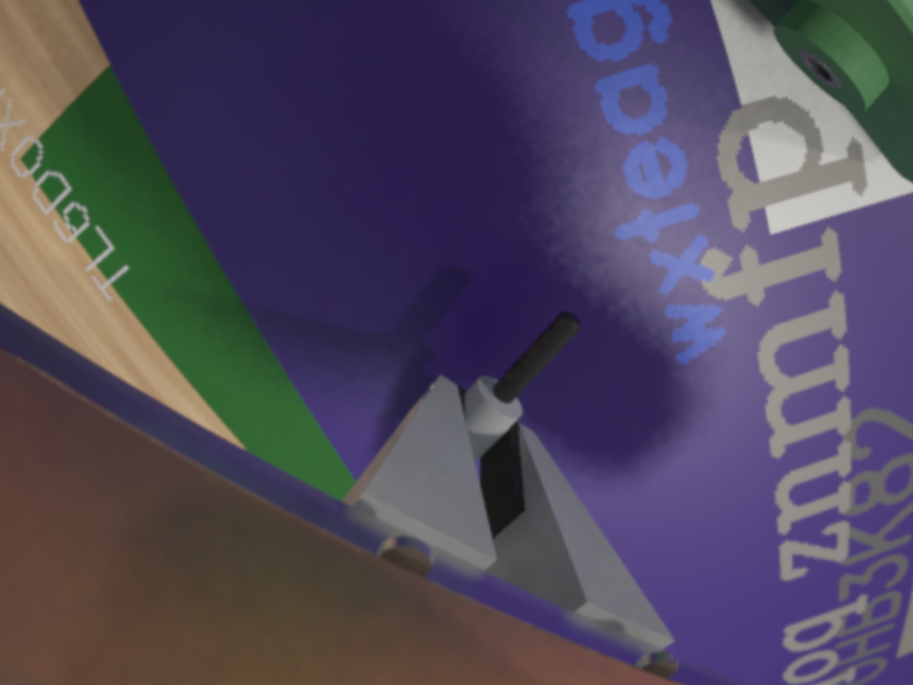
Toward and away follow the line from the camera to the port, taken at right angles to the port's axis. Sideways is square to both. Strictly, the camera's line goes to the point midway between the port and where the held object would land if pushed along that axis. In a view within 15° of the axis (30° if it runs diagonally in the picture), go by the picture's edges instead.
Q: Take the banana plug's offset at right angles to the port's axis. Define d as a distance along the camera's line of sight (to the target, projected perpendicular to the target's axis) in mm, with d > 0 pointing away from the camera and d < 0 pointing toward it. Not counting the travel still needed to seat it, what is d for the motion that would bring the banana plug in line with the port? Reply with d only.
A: -7.1
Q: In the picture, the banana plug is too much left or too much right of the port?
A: Too much left
